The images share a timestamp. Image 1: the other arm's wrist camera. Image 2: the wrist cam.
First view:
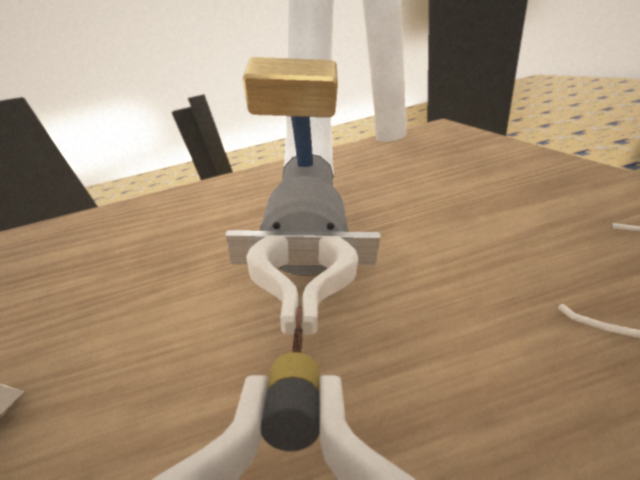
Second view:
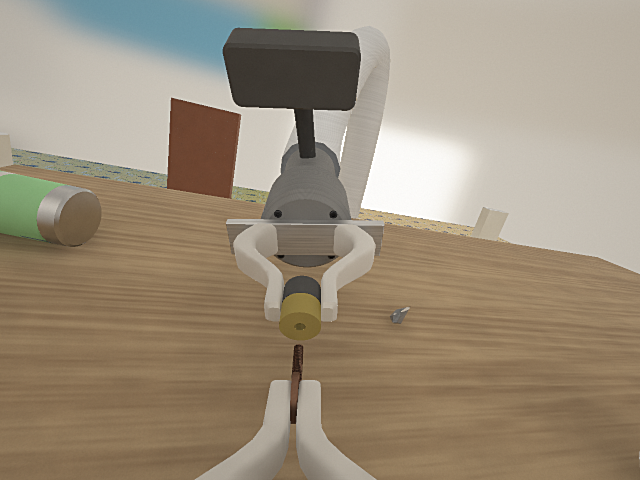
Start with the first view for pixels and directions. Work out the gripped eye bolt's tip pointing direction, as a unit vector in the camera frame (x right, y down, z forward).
[0.02, 0.34, -0.94]
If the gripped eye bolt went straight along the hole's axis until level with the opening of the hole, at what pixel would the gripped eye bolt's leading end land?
x=295, y=371
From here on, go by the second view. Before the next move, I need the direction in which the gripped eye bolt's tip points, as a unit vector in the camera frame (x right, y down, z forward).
[0.00, -0.55, 0.83]
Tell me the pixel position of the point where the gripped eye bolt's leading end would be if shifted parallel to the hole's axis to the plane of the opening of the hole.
x=300, y=326
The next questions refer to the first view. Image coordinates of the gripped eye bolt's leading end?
x=296, y=353
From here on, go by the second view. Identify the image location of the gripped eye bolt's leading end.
x=298, y=346
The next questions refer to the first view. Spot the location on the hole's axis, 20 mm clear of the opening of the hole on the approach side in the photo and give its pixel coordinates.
x=298, y=337
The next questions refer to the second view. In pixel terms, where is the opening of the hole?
x=300, y=326
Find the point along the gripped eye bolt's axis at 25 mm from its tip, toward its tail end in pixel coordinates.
x=294, y=410
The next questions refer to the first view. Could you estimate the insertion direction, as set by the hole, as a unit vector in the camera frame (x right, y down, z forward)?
[0.02, 0.34, -0.94]
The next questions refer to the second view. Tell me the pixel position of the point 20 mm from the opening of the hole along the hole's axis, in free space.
x=297, y=369
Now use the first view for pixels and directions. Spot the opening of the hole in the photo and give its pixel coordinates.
x=295, y=371
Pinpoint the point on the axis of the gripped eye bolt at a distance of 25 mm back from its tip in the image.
x=299, y=317
